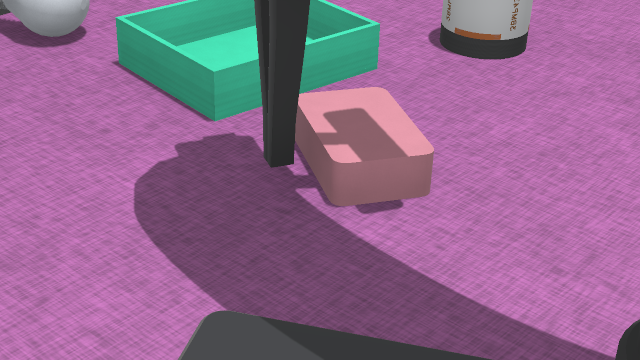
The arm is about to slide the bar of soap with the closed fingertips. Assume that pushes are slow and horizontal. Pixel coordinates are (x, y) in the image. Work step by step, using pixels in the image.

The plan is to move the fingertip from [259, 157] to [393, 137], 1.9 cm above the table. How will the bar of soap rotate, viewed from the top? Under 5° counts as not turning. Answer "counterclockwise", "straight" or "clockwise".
Center of mass: [360, 142]
Looking along the push, its line passes 0.9 cm right of the center of mass.
Pushing on the right turns it counterclockwise.
Answer: counterclockwise
